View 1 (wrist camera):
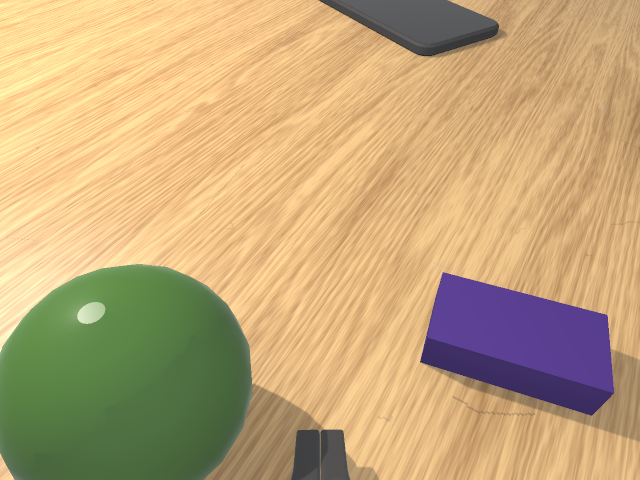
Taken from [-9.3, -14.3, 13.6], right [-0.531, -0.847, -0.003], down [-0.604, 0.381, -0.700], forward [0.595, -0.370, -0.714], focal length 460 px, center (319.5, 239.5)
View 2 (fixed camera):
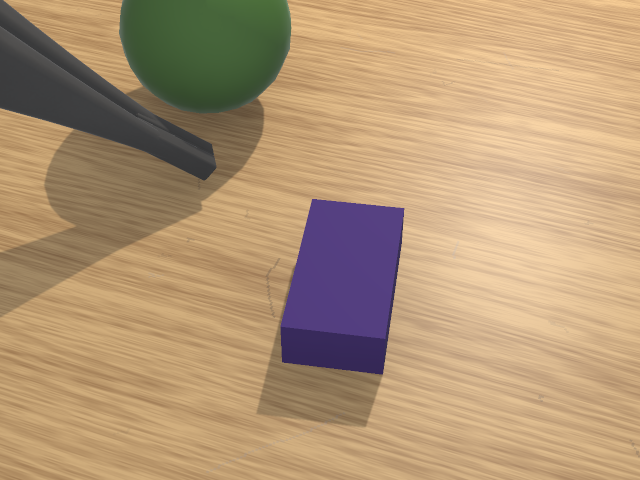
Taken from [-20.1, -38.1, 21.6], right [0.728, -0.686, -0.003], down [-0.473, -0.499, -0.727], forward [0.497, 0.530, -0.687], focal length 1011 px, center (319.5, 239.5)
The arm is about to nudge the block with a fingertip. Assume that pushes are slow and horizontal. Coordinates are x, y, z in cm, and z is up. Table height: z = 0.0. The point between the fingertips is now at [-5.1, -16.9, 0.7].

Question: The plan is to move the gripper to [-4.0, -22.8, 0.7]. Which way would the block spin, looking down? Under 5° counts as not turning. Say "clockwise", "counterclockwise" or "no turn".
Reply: clockwise
